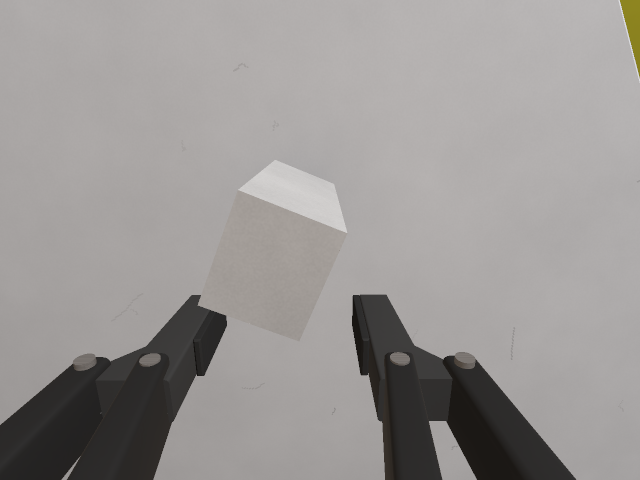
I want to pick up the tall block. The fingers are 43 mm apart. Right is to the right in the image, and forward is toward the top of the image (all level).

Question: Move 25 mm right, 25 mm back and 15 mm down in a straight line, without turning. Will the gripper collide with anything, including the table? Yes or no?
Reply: No
